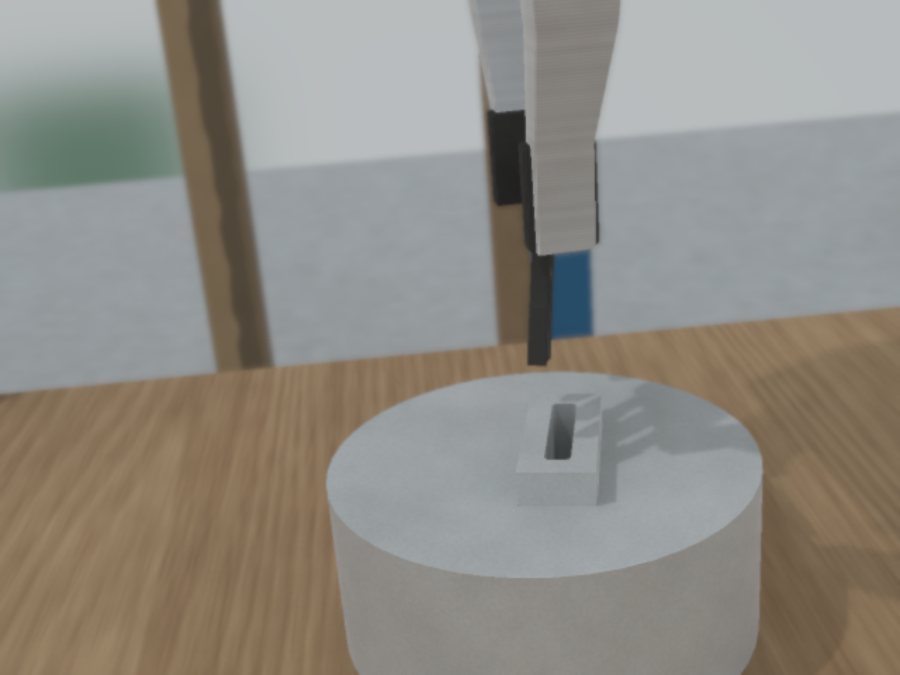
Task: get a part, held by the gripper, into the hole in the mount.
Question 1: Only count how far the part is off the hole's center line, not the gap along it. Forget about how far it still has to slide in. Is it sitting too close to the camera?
No

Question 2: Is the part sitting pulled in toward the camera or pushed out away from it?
Pushed out away from the camera, 3.0 mm.

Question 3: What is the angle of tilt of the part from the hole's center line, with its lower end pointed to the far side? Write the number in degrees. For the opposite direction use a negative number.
-19

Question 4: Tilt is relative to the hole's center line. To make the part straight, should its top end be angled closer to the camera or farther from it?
It should be angled closer to the camera.

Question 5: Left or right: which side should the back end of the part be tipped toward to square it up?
Left

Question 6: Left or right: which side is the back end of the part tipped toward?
Right

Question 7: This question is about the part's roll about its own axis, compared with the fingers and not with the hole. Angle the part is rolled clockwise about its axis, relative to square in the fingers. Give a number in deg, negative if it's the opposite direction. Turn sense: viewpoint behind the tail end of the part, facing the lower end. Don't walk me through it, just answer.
+16

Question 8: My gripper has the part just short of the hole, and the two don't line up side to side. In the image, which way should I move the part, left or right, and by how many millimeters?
Right, 3.9 mm

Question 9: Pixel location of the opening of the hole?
(561, 430)

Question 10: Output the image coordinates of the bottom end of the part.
(539, 361)

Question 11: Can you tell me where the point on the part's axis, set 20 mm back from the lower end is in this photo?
(542, 268)

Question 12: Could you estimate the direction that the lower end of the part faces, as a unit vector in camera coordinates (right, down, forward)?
[-0.03, 1.00, 0.06]

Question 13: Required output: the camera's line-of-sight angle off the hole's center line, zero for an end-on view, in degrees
64°

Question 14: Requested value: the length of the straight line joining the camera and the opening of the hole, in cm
25.3 cm

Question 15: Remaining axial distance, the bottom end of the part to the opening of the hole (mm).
15.0 mm

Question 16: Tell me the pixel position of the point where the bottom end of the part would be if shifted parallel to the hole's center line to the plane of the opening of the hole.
(542, 425)
